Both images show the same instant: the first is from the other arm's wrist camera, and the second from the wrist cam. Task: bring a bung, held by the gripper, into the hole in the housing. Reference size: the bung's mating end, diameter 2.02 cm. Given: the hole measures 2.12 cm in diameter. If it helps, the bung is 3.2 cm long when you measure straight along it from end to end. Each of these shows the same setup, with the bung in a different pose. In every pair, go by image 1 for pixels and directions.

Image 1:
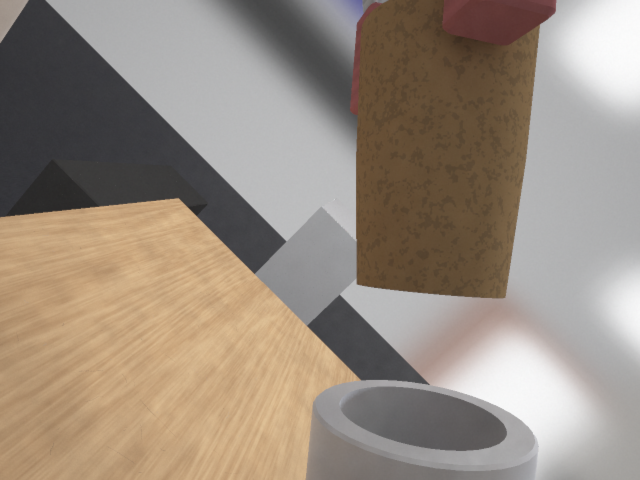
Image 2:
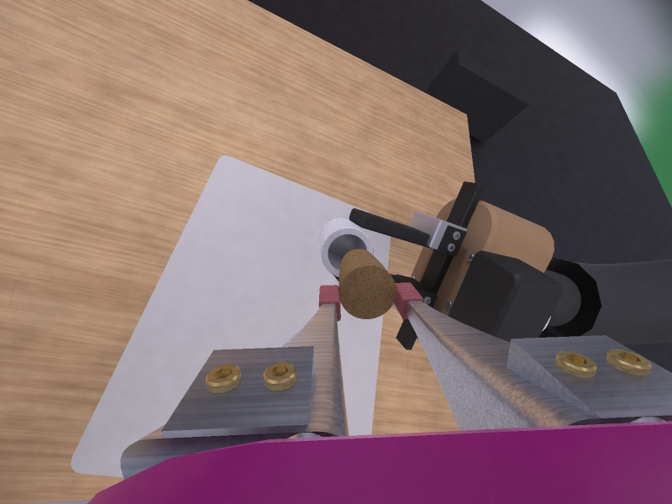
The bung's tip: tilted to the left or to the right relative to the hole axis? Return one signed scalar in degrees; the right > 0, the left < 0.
1
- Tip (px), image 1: [428, 290]
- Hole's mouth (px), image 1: [420, 413]
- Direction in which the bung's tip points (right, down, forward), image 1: [-0.08, 1.00, -0.04]

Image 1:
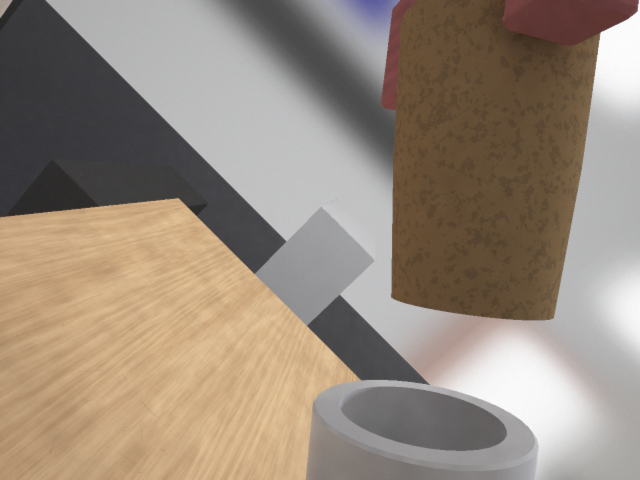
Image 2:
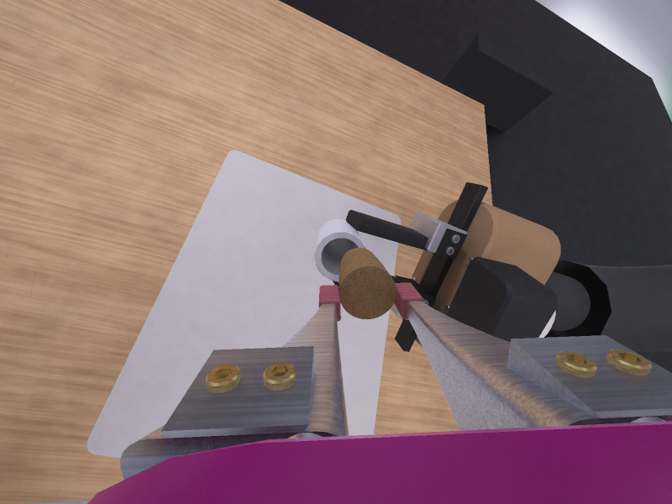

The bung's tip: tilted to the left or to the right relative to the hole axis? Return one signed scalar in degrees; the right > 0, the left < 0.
0
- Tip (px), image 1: [468, 305]
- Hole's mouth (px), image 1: [420, 413]
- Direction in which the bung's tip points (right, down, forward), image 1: [-0.09, 1.00, 0.00]

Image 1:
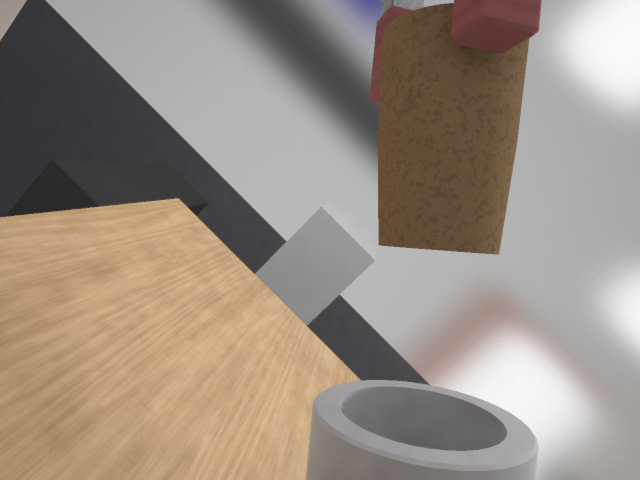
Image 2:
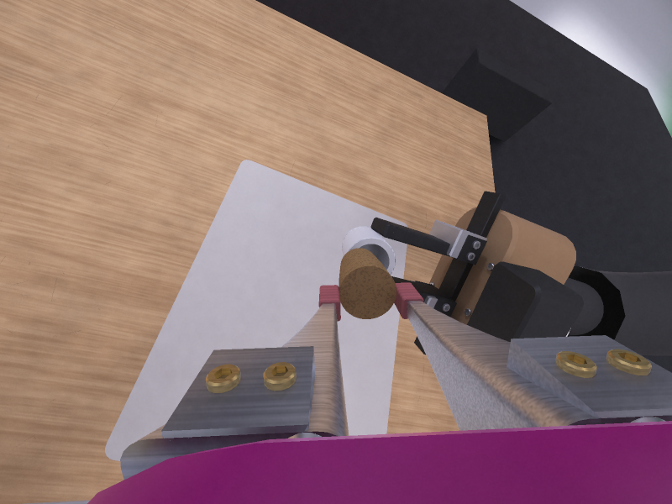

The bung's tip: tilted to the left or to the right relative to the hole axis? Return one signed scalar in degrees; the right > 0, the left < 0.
1
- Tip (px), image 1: [436, 249]
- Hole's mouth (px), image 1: [420, 413]
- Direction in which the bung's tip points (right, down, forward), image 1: [-0.08, 1.00, 0.00]
